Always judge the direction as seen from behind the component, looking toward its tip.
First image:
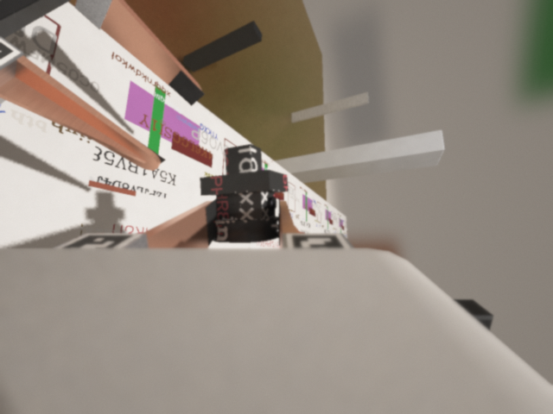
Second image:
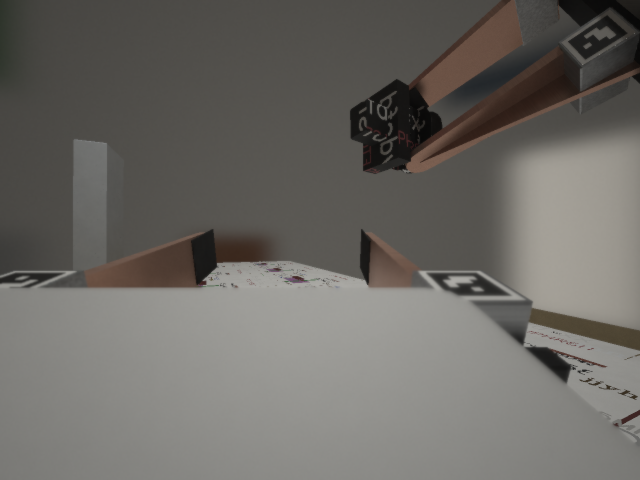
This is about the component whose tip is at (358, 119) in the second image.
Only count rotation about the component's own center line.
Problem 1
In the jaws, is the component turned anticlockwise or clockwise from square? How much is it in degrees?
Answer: 23° anticlockwise
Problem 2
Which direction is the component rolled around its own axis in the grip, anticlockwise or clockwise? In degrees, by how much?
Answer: 23° anticlockwise
